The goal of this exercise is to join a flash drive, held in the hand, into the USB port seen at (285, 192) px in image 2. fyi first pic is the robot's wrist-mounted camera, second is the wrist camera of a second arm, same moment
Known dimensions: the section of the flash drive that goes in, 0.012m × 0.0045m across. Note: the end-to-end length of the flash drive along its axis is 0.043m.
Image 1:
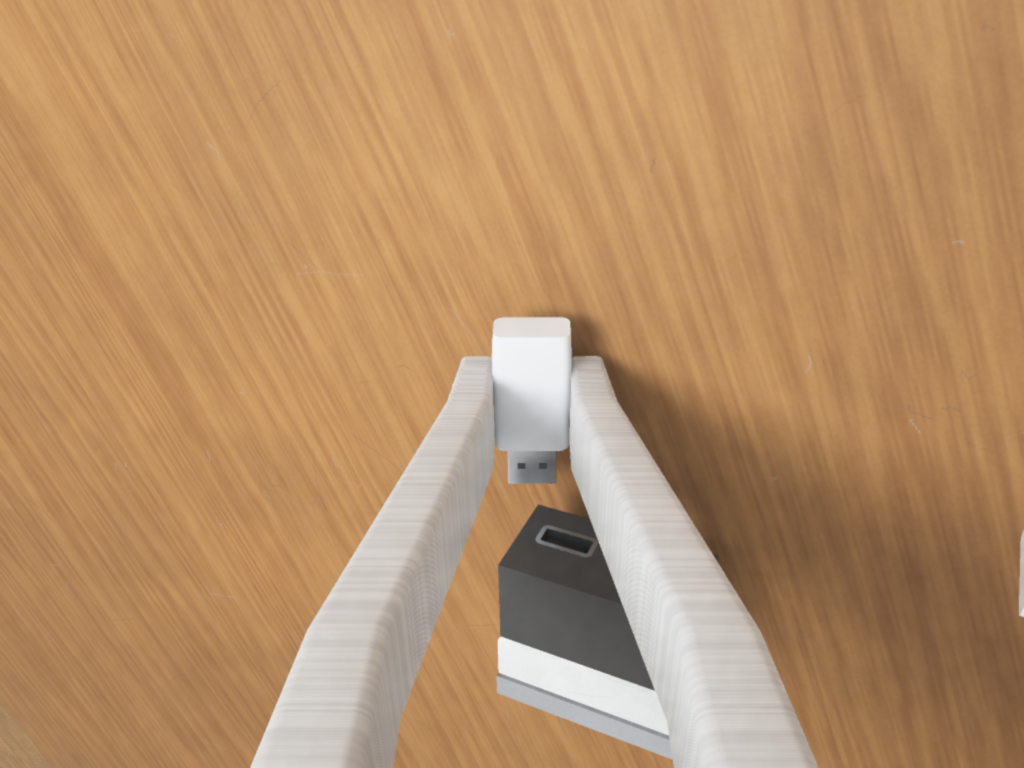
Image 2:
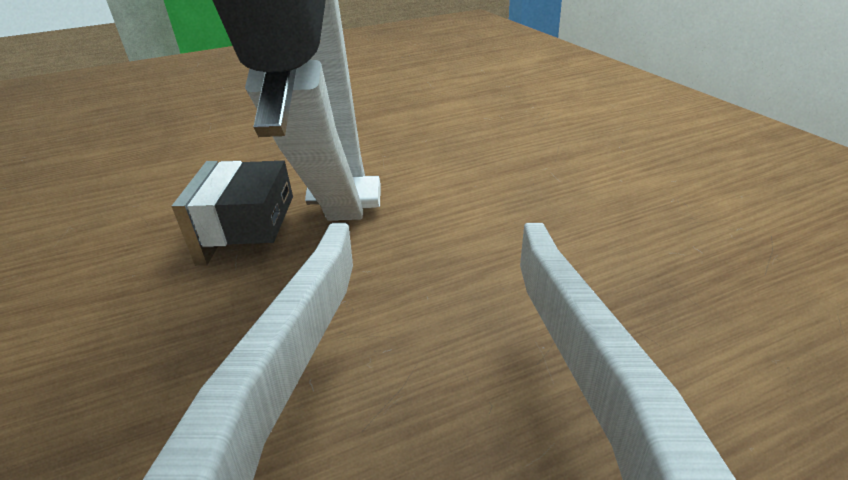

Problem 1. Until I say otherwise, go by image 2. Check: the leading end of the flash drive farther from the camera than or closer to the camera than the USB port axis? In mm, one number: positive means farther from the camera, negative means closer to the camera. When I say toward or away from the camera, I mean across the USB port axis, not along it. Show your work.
Image 2: leading end at (306, 194), USB port at (285, 192)
Image 1: leading end at (532, 478), USB port at (566, 540)
Let g be the gap along the axis, d the offset away from image 2's camera, and s the offset downward in image 2
s ≈ 1.7 mm
In image 2 it looks 12.3 mm out along the axis: 0.96 g + 0.29 d = 12.3
In image 1 it looks -9.1 mm across the axis (right is positive): -0.64 d + 0.77 s = -9.1
Solving: g = 7.9 mm, d = 16.3 mm
=> 16.3
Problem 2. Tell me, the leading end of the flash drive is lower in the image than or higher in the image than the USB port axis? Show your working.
Leading end at (306, 194), USB port at (285, 192)
Gap along the axis ≈ 7.9 mm
Pushed straight in, it lands at (293, 195)
Its miss has a component of 3.0 px down in the image
Scale that way ≈ 1.74 px/mm
Offset = 3.0 / 1.74 = 1.7 mm
=> lower
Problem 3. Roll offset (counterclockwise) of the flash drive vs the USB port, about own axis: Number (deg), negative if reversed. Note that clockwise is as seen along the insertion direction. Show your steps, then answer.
Across its leading end, its midline runs from (305, 202) to (308, 186)
Matched to the USB port, that would run from (304, 199) to (308, 189)
So it's rolled about 24° counterclockwise
=> 24
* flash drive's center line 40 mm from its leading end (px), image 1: (531, 339)
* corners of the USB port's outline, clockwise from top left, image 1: (547, 528), (593, 541), (587, 554), (539, 540)
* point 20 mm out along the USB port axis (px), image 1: (568, 475)
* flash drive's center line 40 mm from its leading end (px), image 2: (374, 192)
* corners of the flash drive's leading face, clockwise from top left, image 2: (307, 184), (308, 188), (306, 205), (304, 200)
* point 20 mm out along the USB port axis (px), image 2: (320, 191)
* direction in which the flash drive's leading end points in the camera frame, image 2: [-1.00, 0.04, 0.04]
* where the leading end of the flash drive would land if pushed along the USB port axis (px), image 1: (532, 502)
